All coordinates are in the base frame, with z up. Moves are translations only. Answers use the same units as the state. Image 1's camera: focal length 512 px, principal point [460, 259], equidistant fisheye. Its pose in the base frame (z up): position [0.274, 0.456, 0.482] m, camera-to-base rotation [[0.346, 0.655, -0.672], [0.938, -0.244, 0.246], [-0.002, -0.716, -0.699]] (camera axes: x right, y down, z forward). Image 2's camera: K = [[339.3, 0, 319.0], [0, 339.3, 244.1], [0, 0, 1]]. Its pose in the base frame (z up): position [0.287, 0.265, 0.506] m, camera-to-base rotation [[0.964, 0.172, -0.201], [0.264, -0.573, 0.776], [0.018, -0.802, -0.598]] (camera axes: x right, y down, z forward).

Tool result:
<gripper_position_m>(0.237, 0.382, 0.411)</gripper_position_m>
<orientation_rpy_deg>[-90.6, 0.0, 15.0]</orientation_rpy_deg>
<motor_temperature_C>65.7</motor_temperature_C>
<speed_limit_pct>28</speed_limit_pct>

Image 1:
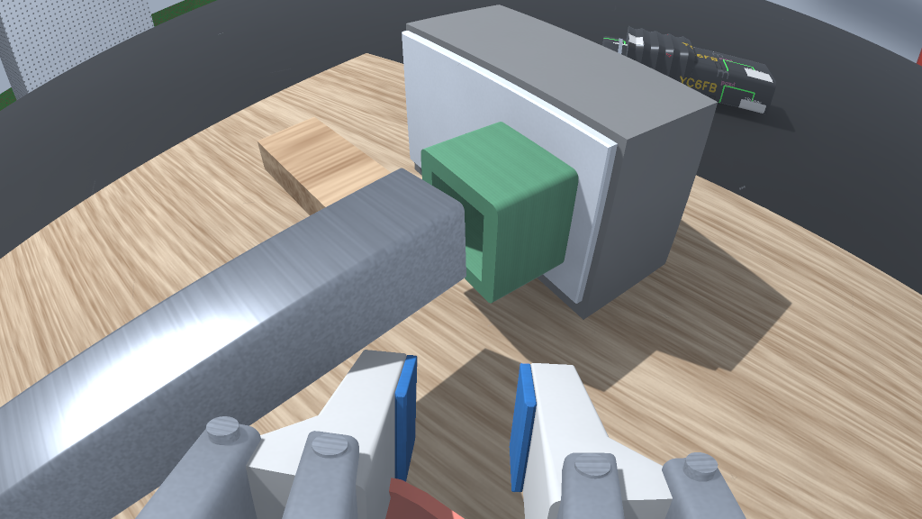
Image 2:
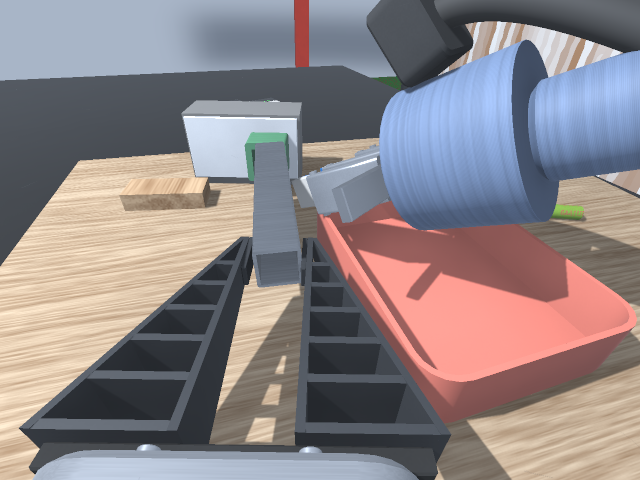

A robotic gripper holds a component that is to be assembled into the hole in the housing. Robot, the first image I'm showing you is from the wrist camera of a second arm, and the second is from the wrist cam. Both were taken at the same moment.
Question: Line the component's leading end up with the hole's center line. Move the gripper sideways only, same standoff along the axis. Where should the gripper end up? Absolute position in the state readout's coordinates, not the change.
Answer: (0.232, 0.381, 0.402)
